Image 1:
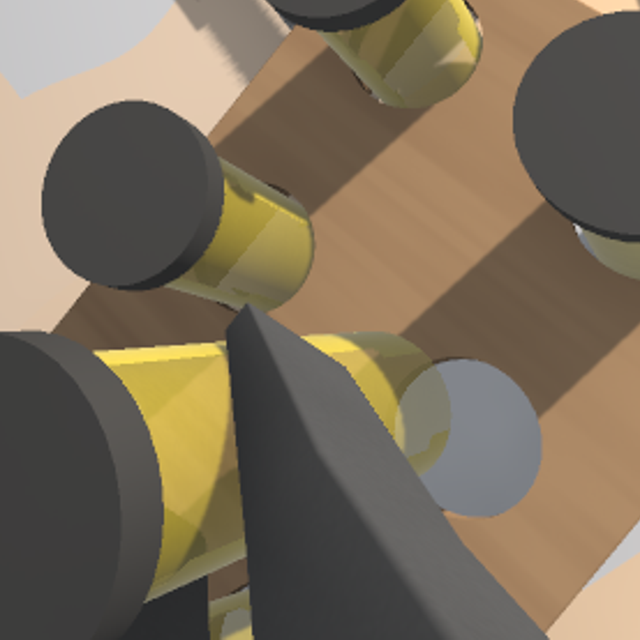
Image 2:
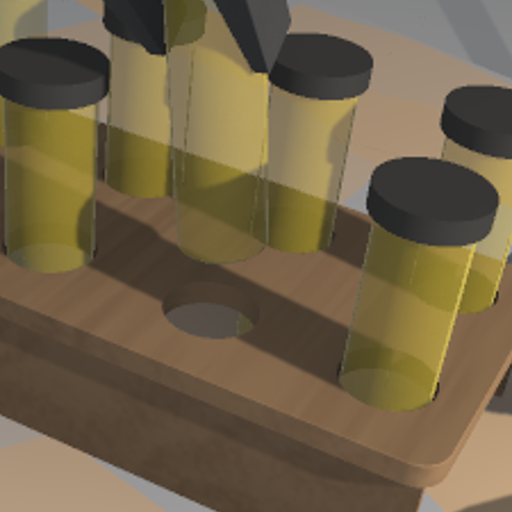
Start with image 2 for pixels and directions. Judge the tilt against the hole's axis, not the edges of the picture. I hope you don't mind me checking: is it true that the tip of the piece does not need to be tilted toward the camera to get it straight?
Yes
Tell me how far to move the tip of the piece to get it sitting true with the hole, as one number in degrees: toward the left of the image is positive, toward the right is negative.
8°
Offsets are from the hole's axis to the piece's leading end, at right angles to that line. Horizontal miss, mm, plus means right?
1.1 mm
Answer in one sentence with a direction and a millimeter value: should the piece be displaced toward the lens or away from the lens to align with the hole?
It should be displaced 11.0 mm toward the lens.
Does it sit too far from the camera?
Yes.
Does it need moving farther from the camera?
No.
